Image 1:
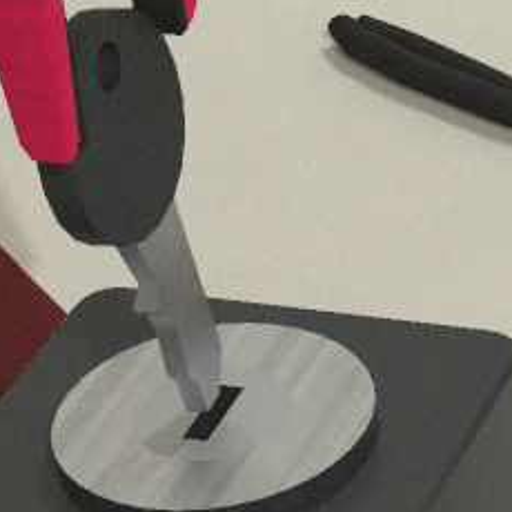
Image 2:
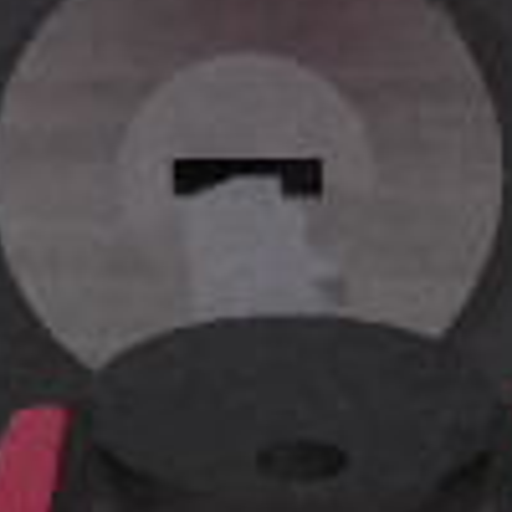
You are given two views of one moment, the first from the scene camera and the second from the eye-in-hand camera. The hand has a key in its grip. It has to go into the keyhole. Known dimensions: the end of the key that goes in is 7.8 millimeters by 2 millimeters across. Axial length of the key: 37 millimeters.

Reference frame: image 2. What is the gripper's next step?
Swing the key's rear end 3.4° to the left and 6.1° toward the viewer, pivoting on its tip. Shift the key 0.5 mm to the left and 0.6 mm toward the viewer. Then push it straight in.
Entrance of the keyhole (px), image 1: (213, 413)
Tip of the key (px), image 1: (202, 403)
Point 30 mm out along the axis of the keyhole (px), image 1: (161, 107)
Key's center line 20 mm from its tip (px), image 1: (138, 208)
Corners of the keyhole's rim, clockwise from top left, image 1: (220, 385), (244, 388), (206, 441), (182, 438)
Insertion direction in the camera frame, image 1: [0.07, 0.84, 0.54]
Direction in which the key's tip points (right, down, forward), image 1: [0.19, 0.81, 0.55]
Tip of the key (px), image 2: (256, 195)
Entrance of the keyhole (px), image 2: (246, 177)
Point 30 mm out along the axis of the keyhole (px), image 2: (244, 364)
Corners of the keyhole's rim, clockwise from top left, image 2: (172, 157), (321, 157), (321, 197), (172, 197)
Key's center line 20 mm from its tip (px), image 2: (281, 356)
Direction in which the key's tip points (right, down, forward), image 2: [-0.06, -0.31, 0.95]
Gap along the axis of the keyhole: 1.3 mm
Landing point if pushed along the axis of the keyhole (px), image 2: (256, 188)
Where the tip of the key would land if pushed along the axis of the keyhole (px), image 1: (204, 415)
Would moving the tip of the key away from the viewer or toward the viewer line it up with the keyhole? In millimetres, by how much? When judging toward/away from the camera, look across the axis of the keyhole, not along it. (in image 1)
Away, 0.2 mm
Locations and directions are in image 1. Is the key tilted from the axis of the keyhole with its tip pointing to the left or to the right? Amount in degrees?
Right, 7.0°
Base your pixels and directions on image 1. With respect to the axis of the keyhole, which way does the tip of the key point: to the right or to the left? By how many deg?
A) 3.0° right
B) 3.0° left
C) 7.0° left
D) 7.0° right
D
